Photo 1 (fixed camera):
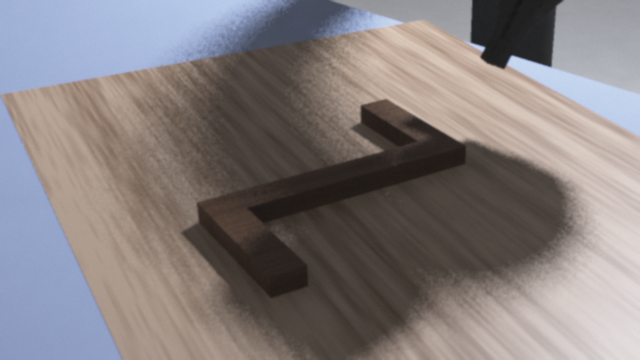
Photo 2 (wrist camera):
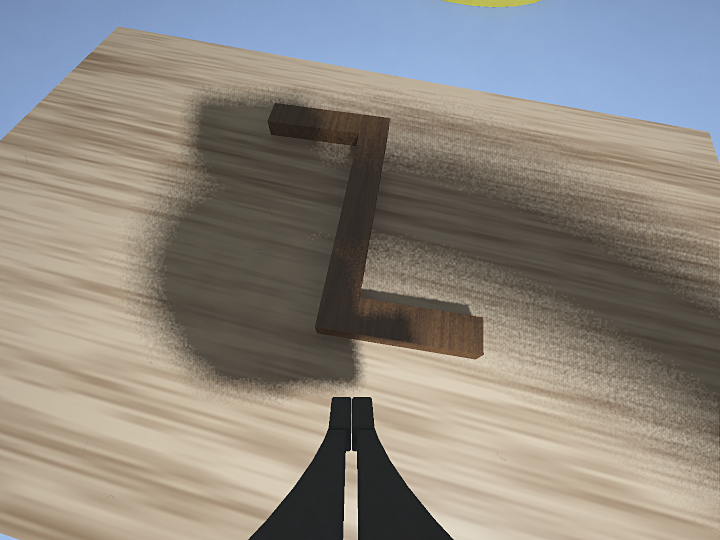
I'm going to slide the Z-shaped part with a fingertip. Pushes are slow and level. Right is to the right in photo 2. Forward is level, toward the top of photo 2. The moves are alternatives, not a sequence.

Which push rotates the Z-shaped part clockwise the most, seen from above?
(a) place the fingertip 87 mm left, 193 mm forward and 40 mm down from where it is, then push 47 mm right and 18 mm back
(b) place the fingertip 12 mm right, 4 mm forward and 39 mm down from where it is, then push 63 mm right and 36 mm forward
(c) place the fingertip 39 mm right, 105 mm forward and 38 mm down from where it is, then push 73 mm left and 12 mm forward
(c)

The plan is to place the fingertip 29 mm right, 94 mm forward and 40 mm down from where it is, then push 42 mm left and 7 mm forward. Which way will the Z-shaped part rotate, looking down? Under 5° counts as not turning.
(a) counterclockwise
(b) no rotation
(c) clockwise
c

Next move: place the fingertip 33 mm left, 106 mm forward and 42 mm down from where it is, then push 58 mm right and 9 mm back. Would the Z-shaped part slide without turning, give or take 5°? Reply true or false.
false
